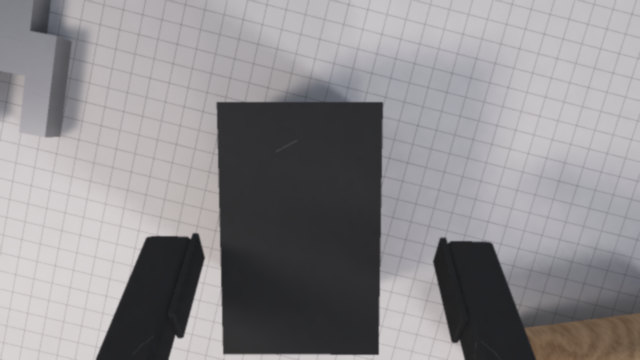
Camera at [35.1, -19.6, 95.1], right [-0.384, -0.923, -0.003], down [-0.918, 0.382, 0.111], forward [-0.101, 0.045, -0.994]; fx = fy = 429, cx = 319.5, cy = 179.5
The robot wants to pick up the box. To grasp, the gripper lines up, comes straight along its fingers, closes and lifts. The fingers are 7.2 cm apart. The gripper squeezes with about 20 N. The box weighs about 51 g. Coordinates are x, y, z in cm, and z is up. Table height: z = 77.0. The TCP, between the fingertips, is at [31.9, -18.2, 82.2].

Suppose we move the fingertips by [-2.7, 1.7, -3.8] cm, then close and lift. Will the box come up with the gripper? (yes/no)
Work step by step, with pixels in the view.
Open fingertips: [217, 297] and [395, 300]
Their height above the table: 1.4 cm
Way in: clear.
The fingers overlap it by 1.0 cm from their tips.
Width at the pads: 4.7 cm
Once gripped, the pads press on it head-on.
Weight: about 51 g
Center of mass: [304, 214]
The pads can hold that.
Answer: yes
